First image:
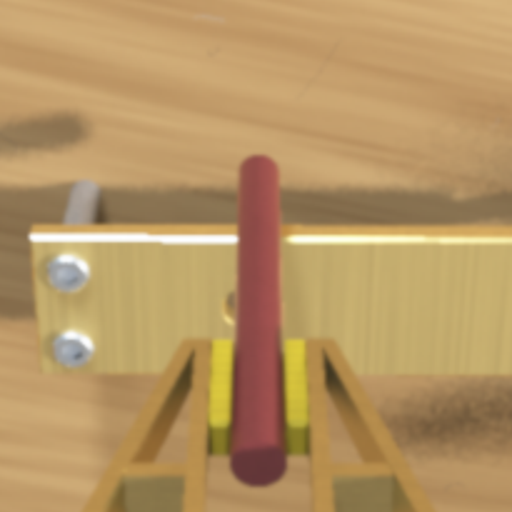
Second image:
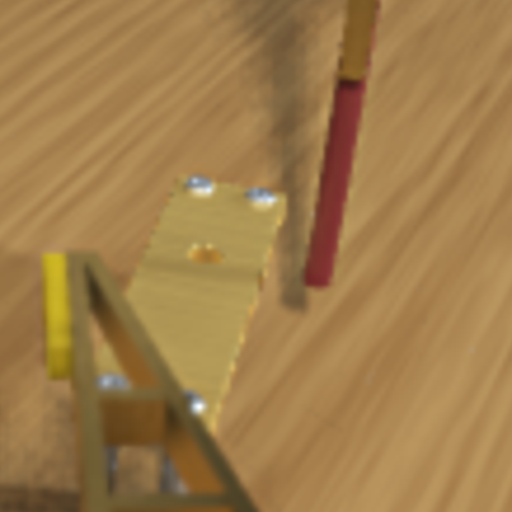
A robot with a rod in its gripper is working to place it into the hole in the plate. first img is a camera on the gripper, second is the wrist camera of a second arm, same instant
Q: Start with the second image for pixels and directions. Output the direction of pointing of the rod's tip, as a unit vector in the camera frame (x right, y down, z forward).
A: [-0.05, 0.90, 0.43]
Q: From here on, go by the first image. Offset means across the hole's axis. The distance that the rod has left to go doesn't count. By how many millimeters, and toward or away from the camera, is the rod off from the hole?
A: 22.9 mm toward the camera.
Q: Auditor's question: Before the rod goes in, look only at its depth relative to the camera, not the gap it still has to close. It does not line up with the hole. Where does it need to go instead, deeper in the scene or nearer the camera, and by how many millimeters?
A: Deeper in the scene, 22.9 mm
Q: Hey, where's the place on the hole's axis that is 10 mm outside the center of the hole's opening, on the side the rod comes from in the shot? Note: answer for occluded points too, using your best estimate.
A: [244, 344]
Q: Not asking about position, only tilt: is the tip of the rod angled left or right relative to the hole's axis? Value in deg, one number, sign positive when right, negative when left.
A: 0
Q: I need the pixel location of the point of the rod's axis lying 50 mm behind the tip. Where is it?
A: [258, 365]
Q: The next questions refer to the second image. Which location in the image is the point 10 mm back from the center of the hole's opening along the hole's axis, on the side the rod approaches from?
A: [212, 211]
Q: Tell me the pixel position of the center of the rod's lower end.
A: [316, 281]
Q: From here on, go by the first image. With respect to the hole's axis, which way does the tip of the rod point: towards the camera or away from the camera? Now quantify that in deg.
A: 0°
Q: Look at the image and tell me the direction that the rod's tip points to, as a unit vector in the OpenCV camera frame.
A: [0.00, -0.45, 0.89]
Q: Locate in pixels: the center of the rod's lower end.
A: [258, 172]
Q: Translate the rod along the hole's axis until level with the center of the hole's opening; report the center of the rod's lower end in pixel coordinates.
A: [258, 172]
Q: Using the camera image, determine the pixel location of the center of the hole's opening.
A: [244, 307]
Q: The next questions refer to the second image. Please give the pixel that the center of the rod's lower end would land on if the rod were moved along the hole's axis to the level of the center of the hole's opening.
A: [316, 281]
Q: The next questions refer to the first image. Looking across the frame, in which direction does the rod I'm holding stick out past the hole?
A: To the right.
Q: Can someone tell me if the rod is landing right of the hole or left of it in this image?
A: It's landing right of it.
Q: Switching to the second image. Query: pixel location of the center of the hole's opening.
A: [206, 255]
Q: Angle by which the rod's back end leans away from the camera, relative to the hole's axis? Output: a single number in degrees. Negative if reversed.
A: 0
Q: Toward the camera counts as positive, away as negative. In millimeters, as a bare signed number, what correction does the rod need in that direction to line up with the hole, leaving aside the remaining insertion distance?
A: -3.9
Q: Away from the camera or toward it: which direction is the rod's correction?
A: Away from the camera.
